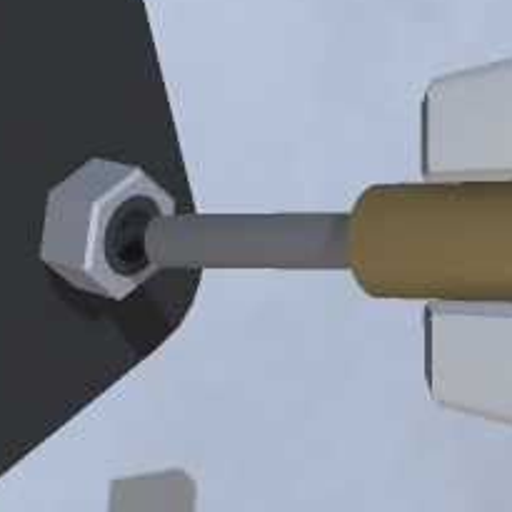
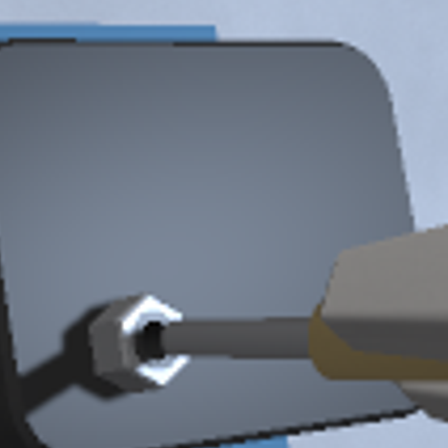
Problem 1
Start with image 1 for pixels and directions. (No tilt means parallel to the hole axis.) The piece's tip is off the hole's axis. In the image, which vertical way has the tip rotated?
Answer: Down
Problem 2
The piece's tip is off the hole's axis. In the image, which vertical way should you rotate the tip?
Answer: Up
